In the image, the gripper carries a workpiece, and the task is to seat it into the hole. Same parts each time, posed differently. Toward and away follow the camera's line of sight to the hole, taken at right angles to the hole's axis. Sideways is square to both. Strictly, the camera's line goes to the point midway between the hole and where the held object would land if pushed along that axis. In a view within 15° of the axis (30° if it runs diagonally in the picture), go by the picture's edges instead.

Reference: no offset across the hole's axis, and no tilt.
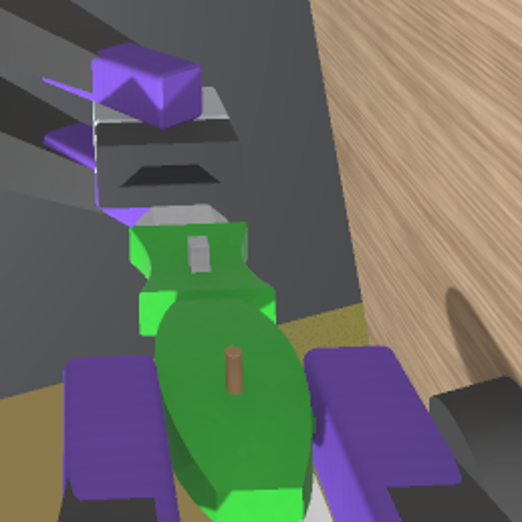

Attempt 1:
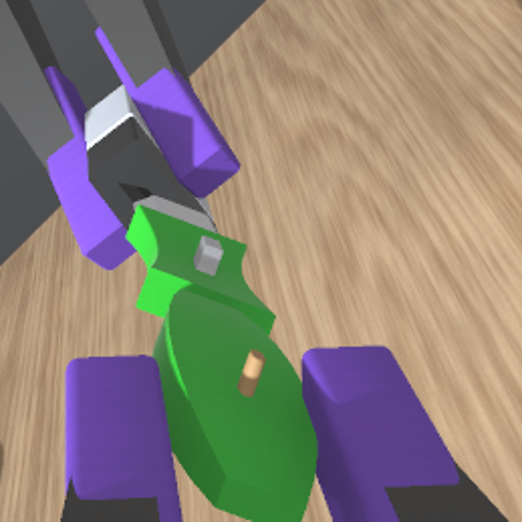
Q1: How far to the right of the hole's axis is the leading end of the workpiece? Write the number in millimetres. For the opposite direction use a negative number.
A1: 3
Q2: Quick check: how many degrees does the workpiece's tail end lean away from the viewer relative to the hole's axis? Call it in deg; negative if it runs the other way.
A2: 0
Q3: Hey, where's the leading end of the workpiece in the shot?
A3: (178, 211)
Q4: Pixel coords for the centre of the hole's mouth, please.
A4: (157, 217)
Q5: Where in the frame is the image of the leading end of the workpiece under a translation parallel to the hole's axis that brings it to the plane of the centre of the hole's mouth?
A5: (171, 185)
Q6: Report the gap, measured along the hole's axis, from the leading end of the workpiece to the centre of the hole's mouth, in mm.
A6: 7

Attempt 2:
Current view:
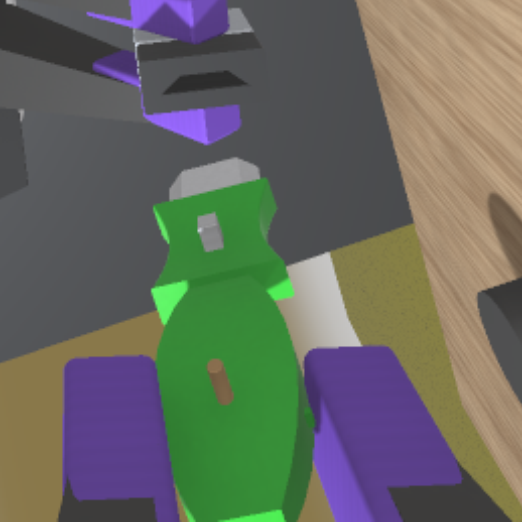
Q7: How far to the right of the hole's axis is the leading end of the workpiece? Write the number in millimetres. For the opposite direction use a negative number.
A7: -3
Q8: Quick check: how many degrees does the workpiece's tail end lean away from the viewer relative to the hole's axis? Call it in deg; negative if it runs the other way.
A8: 5
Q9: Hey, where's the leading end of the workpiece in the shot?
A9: (211, 170)
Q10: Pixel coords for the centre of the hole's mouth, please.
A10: (204, 81)
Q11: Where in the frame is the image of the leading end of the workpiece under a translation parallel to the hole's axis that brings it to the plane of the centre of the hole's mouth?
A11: (185, 83)
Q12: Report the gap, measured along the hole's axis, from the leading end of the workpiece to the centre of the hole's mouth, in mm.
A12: 29

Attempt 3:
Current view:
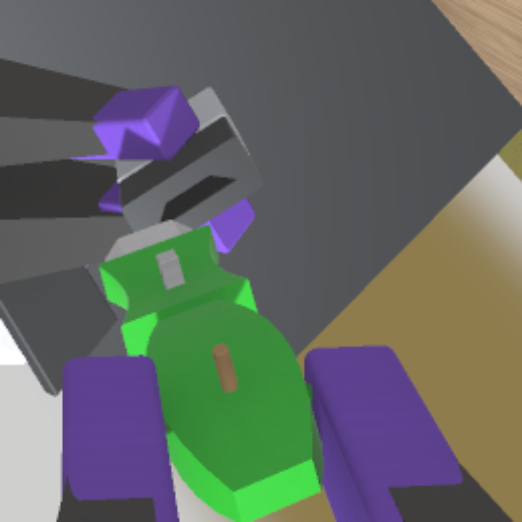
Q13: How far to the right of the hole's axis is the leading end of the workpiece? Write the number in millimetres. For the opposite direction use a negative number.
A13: -8
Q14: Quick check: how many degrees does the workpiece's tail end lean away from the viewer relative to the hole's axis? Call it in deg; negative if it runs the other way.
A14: -3
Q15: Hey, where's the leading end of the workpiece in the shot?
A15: (146, 235)
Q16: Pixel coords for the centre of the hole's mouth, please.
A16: (192, 196)
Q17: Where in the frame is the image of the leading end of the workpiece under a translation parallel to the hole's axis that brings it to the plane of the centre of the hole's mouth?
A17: (134, 166)
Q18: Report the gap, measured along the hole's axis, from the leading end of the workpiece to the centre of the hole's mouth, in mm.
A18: 21

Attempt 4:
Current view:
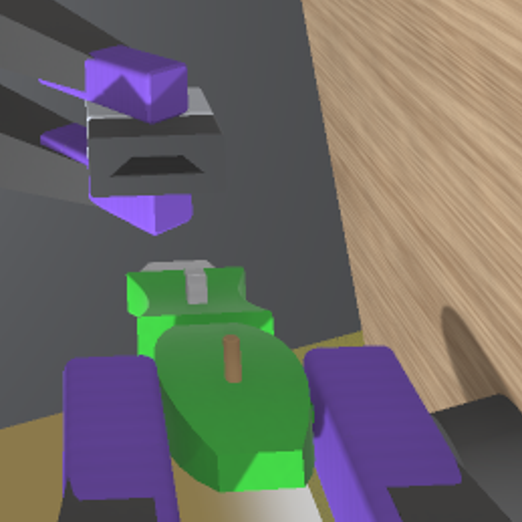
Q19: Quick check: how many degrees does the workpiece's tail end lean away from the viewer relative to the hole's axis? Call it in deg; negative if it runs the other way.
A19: -9
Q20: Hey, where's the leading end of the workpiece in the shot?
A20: (177, 268)
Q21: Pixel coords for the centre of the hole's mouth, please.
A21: (157, 165)
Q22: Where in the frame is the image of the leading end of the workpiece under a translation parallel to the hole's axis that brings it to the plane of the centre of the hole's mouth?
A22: (160, 199)
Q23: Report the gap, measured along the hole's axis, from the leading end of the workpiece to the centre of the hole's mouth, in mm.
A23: 20

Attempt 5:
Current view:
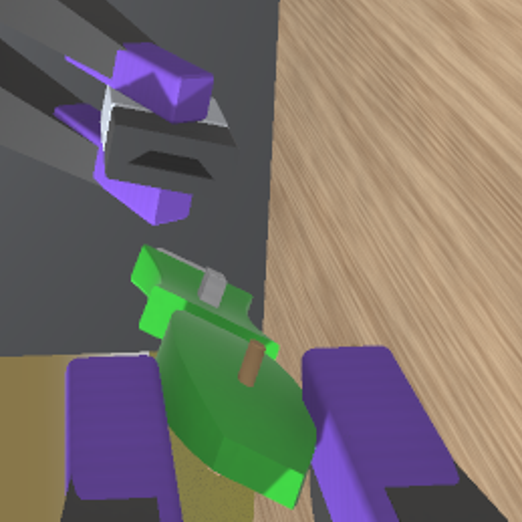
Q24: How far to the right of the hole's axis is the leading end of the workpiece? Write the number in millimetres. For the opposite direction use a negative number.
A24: -2
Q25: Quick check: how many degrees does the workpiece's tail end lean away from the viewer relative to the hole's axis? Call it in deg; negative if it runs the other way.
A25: -11
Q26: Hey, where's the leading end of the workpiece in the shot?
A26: (183, 266)
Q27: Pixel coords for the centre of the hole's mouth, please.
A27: (172, 163)
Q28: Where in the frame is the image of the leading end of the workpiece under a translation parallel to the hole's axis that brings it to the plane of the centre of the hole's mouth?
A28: (159, 169)
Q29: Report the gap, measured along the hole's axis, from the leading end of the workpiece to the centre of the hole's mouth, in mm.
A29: 28

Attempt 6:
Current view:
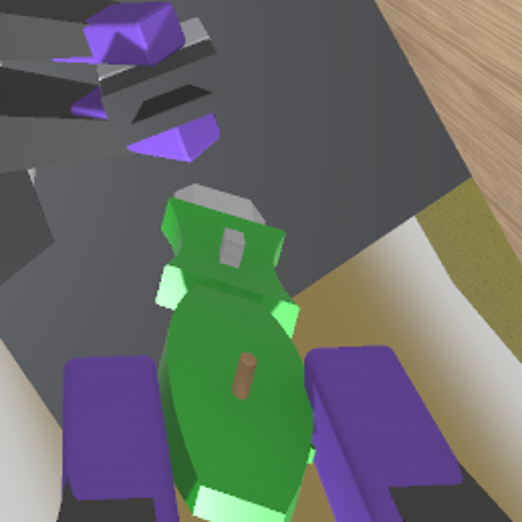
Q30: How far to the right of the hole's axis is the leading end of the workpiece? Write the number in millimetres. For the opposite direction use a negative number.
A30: 2
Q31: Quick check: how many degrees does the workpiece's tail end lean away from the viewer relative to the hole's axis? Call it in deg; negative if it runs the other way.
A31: 0
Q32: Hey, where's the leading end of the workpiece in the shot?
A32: (220, 197)
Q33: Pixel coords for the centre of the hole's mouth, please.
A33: (169, 100)
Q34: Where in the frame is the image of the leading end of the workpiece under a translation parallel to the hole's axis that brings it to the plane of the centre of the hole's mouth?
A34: (188, 113)
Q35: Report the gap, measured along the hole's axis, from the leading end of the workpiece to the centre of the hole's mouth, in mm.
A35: 29

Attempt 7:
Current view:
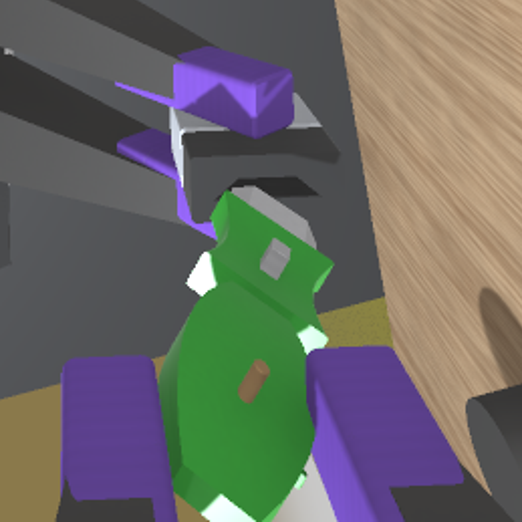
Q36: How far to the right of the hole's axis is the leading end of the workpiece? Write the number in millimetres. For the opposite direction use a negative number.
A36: 0
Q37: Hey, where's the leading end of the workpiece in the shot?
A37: (277, 208)
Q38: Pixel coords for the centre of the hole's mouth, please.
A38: (268, 187)
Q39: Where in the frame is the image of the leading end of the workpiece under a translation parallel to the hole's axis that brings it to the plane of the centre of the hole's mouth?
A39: (266, 185)
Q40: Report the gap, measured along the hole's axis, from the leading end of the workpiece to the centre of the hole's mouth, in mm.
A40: 6
